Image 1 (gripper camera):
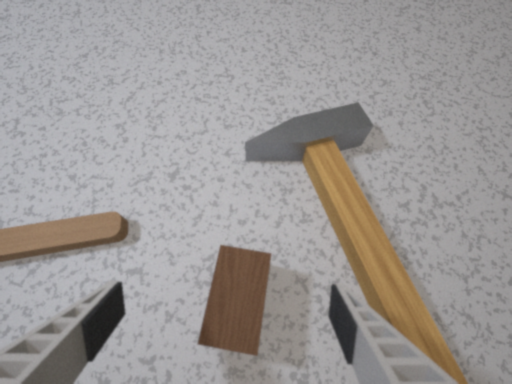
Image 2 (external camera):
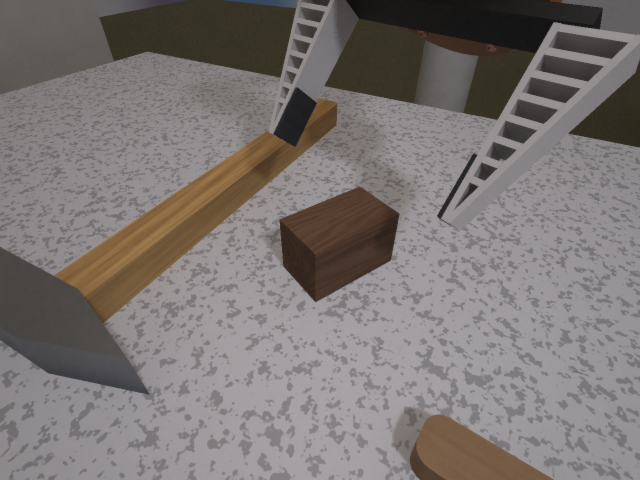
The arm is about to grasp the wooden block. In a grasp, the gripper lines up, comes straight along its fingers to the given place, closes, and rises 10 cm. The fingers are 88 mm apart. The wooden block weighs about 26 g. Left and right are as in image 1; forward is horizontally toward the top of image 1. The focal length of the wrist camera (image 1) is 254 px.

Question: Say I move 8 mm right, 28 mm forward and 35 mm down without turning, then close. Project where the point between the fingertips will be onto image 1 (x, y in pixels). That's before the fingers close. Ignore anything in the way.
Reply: (247, 253)

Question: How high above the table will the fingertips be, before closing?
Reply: 18 mm

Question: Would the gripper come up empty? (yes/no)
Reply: no
